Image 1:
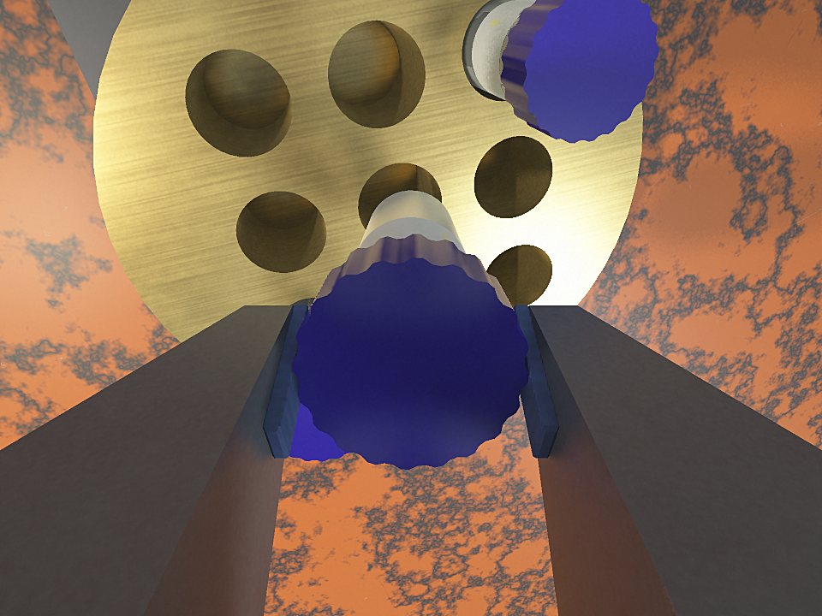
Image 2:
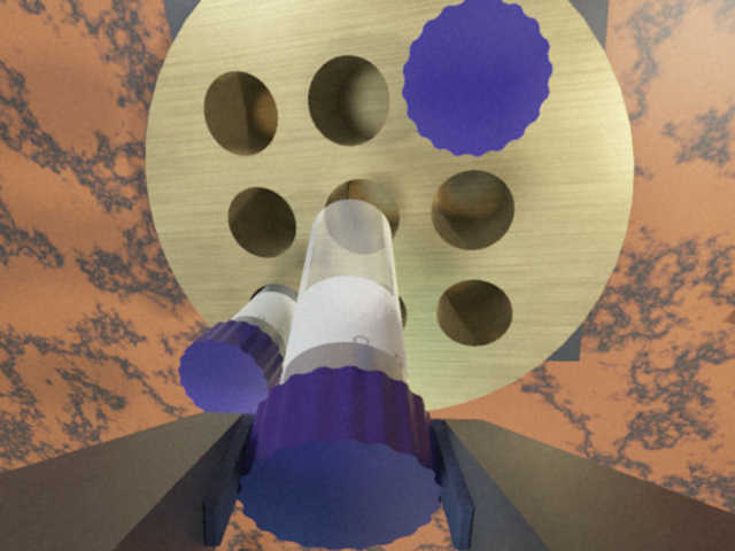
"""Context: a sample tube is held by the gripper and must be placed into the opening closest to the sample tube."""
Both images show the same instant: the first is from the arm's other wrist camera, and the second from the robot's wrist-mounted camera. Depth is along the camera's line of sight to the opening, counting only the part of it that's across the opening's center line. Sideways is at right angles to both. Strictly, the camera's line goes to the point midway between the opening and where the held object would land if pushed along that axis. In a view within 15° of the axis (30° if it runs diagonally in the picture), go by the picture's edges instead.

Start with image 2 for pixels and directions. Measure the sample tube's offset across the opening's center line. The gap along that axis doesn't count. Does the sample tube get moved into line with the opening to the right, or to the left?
left
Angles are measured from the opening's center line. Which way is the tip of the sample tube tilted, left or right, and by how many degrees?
Left, 11.7 degrees
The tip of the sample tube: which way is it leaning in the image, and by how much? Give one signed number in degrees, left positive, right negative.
11.7°
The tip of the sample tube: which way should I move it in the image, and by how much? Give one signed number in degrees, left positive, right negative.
-11.7°
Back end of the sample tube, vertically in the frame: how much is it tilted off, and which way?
11.8°, down
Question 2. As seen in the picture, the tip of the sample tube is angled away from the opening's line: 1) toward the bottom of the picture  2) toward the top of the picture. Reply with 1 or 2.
2
